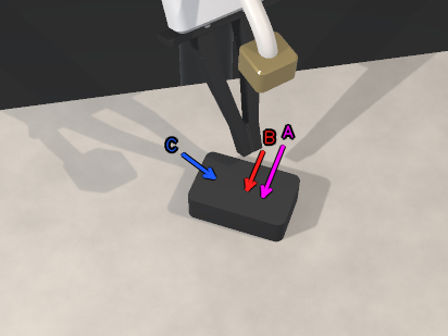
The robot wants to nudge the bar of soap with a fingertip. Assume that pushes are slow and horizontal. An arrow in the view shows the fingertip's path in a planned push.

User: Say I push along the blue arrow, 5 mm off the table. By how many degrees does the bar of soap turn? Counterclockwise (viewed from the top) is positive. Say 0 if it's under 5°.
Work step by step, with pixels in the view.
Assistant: The push goes from (183, 154) to (214, 177).
In the view, it goes mostly right.
The center of mass is at (244, 196). Projected to the push's height, it's at (243, 200).
The push's line passes through the center of mass.
Pushing right, through the center of mass, slides it with almost no turn.
Answer: 0
